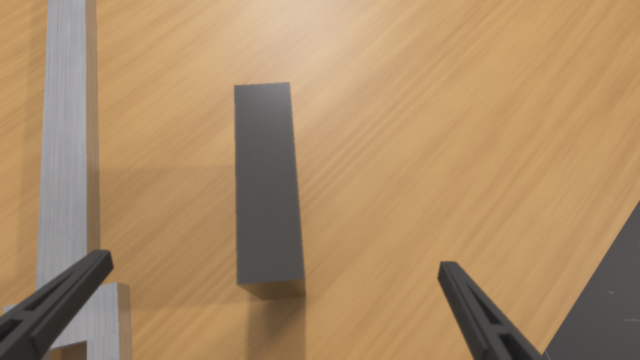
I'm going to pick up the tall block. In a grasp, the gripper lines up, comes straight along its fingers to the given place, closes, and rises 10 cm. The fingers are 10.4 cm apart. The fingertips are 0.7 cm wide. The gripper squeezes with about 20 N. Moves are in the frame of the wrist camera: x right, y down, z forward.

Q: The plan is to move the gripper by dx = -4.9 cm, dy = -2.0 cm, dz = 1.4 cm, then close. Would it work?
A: No
